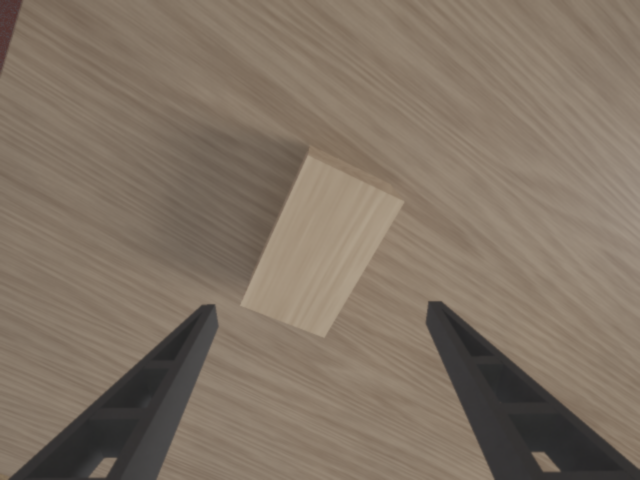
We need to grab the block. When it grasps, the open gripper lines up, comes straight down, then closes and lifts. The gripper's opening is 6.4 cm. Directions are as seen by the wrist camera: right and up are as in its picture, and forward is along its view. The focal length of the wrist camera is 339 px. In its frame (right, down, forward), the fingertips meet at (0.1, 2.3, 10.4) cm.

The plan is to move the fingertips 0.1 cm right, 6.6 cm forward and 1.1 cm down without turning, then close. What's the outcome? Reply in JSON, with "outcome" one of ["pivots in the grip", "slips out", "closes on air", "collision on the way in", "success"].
{"outcome": "slips out"}

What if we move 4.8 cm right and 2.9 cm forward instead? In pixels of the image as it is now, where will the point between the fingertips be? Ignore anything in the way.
(444, 297)

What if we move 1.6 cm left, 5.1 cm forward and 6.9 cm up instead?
(287, 137)
